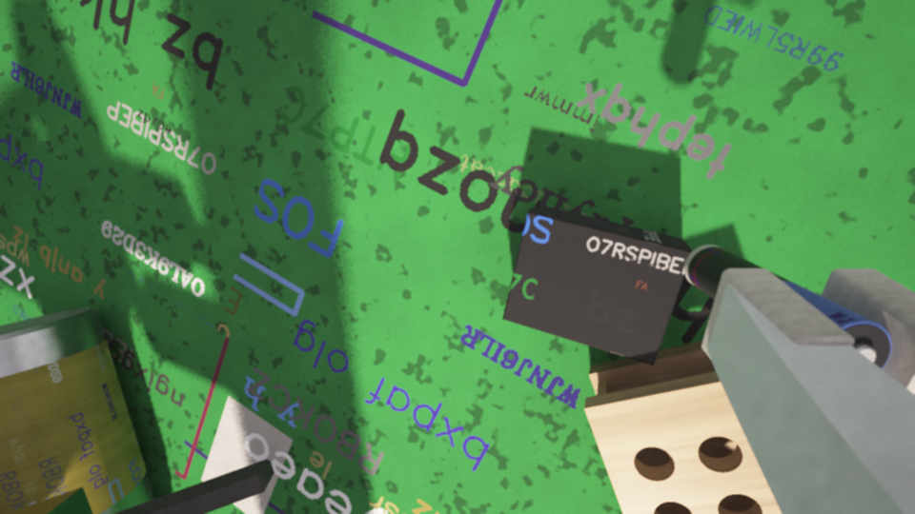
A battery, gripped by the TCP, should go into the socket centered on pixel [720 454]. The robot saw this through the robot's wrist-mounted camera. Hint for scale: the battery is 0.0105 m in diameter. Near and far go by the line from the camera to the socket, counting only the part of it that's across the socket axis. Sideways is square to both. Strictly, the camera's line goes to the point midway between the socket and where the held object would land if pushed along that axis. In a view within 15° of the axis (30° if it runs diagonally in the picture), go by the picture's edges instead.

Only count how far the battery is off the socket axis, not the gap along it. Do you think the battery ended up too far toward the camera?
Yes
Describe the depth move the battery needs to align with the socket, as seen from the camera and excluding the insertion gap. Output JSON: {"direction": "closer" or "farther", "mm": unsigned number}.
{"direction": "farther", "mm": 54.8}
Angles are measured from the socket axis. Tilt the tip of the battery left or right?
Right
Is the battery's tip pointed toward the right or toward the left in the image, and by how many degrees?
Toward the left, 14.1°
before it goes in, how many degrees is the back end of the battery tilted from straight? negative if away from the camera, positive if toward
-12.7°
